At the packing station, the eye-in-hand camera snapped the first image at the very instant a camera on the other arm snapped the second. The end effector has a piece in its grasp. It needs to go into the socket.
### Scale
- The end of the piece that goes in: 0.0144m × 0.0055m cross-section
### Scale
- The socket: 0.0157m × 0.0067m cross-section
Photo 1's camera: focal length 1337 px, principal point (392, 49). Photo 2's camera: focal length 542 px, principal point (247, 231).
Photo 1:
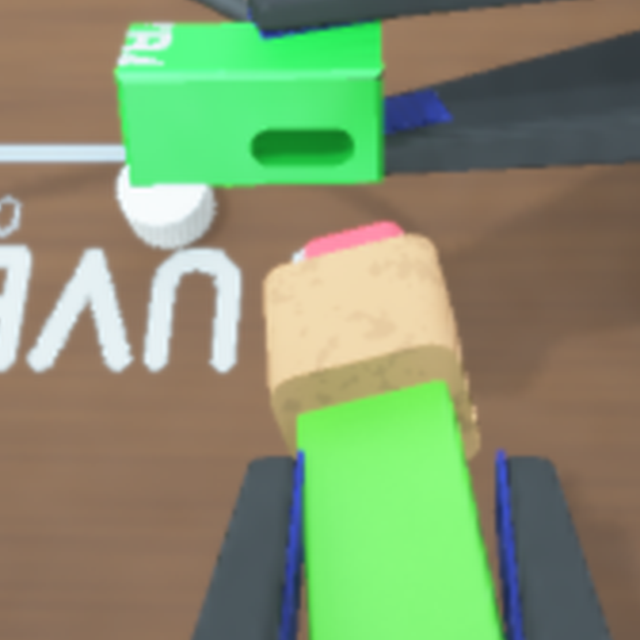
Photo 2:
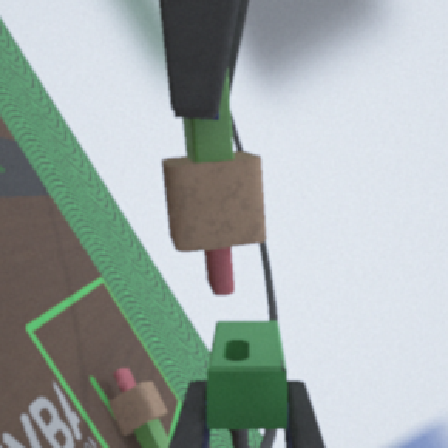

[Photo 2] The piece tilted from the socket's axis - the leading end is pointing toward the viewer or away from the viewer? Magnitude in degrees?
away, 5°

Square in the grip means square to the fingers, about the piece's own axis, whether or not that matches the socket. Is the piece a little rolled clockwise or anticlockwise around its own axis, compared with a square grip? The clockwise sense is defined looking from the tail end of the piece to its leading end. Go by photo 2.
anticlockwise

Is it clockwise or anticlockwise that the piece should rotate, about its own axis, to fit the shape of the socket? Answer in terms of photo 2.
clockwise

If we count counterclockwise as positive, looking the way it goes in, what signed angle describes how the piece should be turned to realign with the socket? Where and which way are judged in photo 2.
-13°

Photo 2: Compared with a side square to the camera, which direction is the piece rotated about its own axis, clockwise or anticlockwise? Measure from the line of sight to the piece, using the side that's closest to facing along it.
anticlockwise

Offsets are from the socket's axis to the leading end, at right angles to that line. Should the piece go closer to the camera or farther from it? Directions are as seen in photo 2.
Farther
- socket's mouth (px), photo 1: (302, 147)
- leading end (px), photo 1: (353, 245)
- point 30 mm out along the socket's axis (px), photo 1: (294, 274)
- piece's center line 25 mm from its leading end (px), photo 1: (372, 381)
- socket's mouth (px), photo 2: (236, 350)
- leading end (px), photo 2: (220, 286)
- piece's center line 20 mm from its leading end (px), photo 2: (213, 206)
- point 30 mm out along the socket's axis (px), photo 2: (236, 237)
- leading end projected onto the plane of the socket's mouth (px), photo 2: (221, 360)
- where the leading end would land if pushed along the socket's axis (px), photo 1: (353, 168)

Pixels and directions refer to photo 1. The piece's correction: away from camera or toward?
Toward the camera.
